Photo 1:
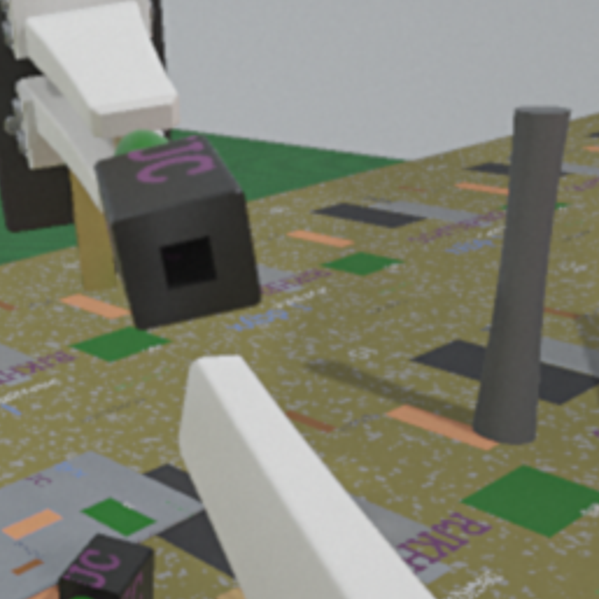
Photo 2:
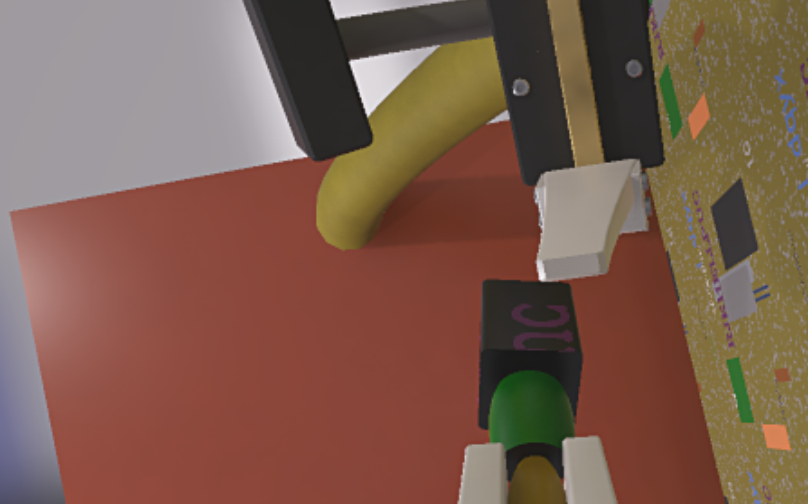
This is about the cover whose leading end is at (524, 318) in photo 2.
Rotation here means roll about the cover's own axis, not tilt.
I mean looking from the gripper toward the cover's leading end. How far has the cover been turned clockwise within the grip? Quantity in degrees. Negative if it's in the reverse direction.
6.4
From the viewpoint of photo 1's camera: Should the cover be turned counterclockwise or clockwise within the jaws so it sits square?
clockwise
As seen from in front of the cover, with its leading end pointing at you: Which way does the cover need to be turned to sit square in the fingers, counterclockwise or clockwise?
clockwise
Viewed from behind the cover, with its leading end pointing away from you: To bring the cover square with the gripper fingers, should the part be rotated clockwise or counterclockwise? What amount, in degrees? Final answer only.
counterclockwise, 6.4°
